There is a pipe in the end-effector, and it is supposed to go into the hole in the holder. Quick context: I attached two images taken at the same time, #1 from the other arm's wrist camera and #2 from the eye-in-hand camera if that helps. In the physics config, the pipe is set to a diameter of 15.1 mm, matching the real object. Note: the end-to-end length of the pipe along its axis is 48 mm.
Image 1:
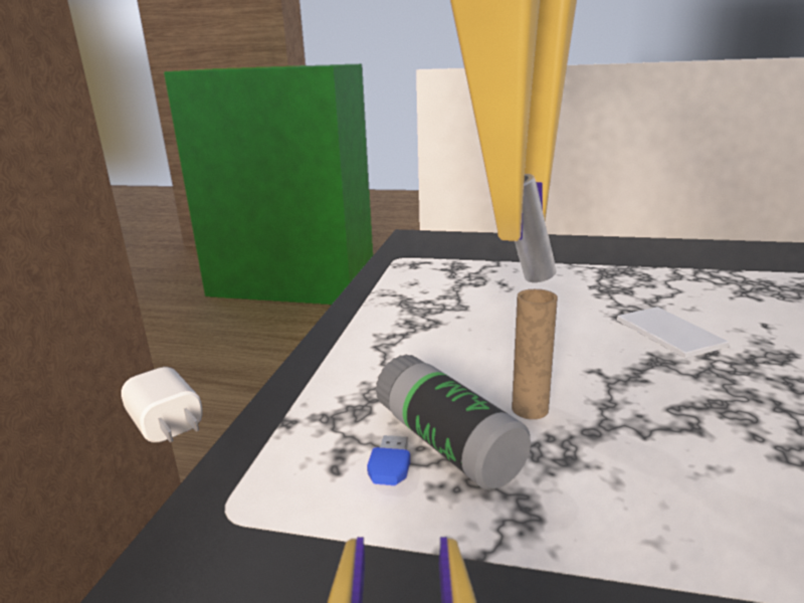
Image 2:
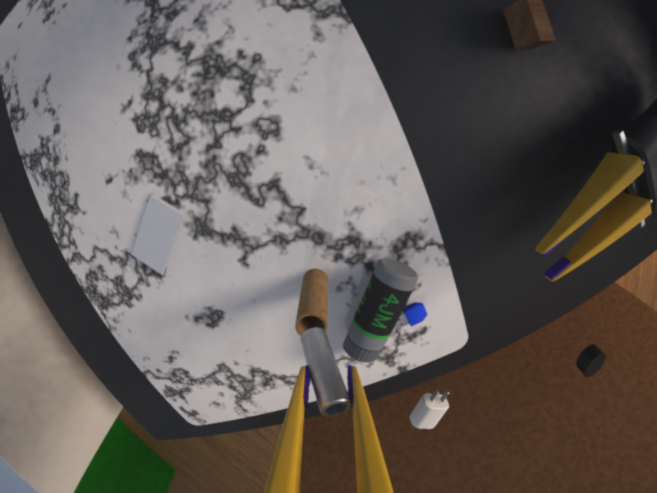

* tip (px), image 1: [540, 274]
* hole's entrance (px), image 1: [537, 296]
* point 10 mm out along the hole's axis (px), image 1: [538, 276]
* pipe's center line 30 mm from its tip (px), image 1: [526, 217]
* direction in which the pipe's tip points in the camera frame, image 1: [0.32, 0.83, 0.46]
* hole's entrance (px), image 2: [311, 327]
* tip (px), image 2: [313, 337]
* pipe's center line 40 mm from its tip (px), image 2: [331, 395]
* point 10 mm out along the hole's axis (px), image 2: [310, 337]
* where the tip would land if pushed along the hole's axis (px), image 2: [314, 324]
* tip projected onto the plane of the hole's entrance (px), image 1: [538, 298]
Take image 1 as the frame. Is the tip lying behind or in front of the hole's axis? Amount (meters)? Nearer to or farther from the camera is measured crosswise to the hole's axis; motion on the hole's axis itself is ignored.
in front, 0.0024 m
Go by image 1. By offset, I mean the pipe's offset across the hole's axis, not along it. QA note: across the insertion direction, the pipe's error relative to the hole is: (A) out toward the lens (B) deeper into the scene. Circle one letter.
A
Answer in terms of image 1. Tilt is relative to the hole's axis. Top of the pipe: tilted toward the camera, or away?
Toward
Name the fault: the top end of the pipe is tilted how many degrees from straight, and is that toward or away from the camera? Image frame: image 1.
9.6 degrees toward the camera
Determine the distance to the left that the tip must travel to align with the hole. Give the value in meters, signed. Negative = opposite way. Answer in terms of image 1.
0.0008
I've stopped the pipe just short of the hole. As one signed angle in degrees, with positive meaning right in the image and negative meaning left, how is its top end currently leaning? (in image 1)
-15.0°
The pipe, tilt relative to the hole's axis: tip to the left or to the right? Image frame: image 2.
left
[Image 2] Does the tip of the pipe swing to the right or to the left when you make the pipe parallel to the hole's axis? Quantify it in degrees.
right, 15.4°
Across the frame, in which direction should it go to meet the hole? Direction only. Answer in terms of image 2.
left
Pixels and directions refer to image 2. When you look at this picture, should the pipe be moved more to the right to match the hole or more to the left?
left
